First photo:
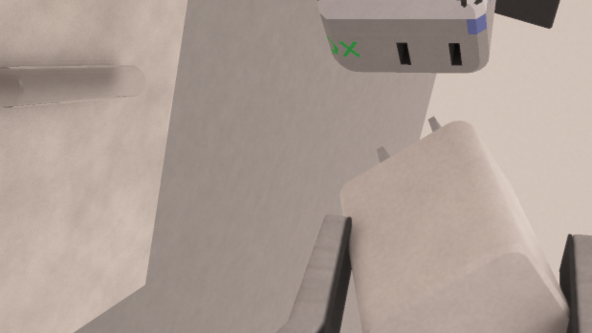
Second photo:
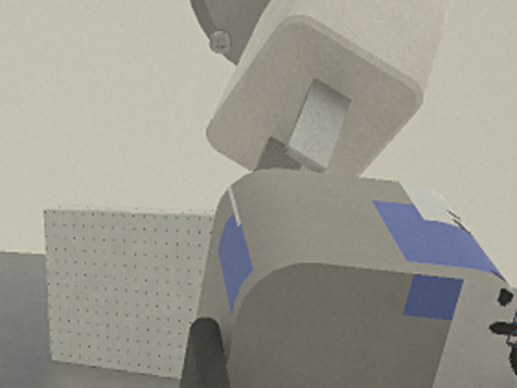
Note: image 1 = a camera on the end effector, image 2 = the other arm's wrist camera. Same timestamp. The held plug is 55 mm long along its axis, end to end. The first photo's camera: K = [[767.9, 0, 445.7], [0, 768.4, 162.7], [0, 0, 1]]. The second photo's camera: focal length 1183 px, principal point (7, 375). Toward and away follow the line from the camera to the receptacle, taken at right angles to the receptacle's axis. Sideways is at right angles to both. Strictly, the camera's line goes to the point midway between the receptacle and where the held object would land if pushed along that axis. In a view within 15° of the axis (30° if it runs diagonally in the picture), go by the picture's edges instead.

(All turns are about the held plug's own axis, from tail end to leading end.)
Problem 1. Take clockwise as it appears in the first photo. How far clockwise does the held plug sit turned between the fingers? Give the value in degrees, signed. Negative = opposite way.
-31
